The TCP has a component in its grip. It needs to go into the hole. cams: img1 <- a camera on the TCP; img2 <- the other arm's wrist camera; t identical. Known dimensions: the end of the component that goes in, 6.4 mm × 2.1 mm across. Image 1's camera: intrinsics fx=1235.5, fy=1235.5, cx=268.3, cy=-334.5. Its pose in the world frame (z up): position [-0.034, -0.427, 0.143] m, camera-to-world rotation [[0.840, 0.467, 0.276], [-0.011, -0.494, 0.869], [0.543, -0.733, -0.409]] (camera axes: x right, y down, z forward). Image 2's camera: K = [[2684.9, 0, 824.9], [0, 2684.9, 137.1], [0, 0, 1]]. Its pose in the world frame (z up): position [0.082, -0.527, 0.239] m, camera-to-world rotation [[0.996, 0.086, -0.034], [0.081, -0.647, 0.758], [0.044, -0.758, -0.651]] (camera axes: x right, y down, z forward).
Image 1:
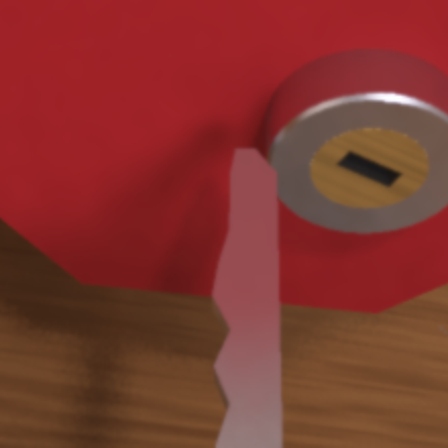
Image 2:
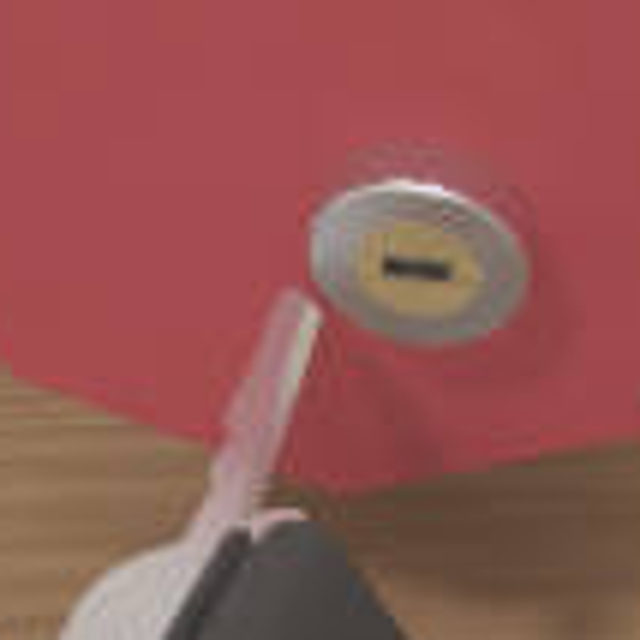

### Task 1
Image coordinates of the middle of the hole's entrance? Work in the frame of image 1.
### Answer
(369, 169)

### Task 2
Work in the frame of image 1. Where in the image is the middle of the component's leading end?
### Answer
(245, 155)

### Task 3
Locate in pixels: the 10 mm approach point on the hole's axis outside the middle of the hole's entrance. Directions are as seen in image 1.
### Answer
(378, 256)

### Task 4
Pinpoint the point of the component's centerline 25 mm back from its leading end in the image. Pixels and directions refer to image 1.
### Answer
(243, 400)

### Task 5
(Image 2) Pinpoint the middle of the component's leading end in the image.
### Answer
(295, 295)

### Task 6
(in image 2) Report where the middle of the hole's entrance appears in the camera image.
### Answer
(416, 269)

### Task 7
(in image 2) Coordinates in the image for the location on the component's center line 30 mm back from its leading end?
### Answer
(218, 527)

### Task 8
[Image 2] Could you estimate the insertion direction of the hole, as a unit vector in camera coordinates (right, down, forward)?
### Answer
[0.08, -0.65, 0.76]

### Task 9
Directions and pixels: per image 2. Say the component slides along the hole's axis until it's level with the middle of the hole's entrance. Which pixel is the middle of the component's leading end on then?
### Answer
(296, 294)

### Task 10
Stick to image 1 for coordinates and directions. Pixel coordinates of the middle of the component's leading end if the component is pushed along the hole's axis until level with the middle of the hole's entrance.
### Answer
(245, 153)

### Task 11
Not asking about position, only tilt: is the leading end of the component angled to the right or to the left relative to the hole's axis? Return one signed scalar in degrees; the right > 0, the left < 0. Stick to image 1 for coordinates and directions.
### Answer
0

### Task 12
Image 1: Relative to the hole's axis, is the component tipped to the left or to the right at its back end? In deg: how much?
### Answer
0°

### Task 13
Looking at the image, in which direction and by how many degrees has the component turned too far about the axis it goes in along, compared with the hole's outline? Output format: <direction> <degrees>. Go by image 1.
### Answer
counterclockwise 32

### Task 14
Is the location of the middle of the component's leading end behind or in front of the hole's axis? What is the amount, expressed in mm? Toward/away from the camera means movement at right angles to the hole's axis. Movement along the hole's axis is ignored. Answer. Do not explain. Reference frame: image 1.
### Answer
in front, 3.1 mm

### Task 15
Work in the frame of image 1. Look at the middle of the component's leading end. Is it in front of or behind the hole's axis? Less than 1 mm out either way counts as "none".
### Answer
in front

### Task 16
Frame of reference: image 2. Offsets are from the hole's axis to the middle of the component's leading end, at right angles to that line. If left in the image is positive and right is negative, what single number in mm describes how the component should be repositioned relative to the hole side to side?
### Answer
-10.4 mm

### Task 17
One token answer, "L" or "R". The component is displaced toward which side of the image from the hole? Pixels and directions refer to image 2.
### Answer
L

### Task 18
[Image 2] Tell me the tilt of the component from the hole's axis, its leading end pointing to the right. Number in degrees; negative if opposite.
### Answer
0

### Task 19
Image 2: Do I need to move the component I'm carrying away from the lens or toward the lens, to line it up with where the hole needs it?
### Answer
I need to move it toward the lens.
